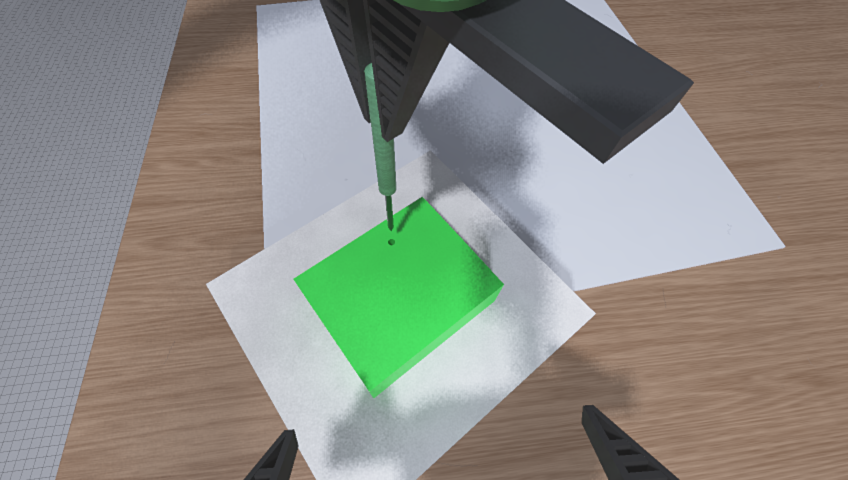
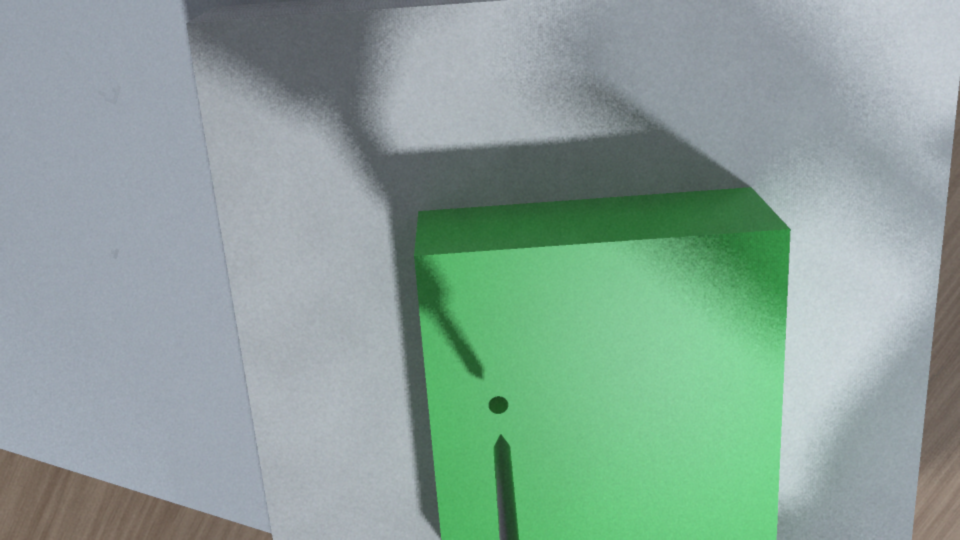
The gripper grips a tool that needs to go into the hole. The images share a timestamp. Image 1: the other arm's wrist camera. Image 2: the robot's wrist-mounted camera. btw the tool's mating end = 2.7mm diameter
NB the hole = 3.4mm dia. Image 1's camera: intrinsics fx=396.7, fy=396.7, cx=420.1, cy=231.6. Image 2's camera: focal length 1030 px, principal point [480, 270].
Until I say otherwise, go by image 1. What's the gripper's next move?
It's lined up and straight, so guide it straight in.
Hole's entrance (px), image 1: [391, 242]
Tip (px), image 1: [391, 231]
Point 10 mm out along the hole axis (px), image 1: [390, 231]
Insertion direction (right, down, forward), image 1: [-0.03, 0.48, 0.87]
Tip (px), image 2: [500, 435]
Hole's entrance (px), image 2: [498, 405]
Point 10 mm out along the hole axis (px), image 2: [501, 435]
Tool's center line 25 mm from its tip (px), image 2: [508, 530]
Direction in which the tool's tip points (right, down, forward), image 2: [-0.02, -0.37, 0.93]
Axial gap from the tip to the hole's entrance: 10.4 mm
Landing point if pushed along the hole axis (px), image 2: [498, 403]
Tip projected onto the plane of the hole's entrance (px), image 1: [392, 241]

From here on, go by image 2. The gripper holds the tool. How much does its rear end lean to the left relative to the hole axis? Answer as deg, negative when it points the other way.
0

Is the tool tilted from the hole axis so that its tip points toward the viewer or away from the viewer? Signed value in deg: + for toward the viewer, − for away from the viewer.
0
